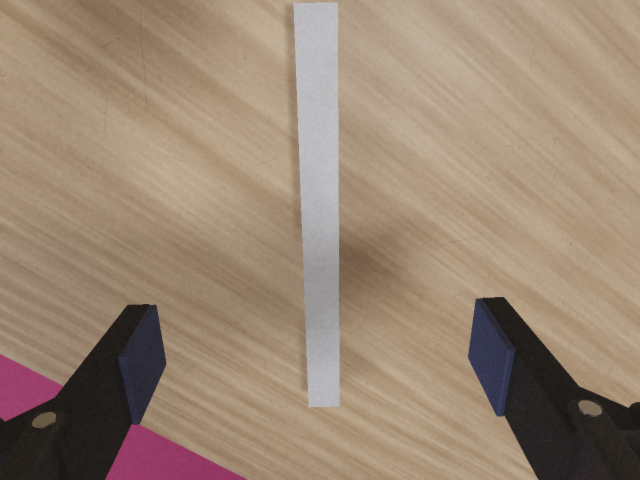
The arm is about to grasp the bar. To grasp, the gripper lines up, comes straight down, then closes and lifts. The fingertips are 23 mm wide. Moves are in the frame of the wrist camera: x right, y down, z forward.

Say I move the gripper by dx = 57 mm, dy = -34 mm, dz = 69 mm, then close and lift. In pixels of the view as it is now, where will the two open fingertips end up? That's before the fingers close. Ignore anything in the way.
[330, 234] and [543, 230]

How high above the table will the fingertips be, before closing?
9 mm

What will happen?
A finger hits the bar on the way in.

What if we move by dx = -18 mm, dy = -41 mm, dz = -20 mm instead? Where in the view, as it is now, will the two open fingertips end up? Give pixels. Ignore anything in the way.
[76, 207] and [432, 200]

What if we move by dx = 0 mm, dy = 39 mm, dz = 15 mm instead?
[176, 433] and [457, 427]
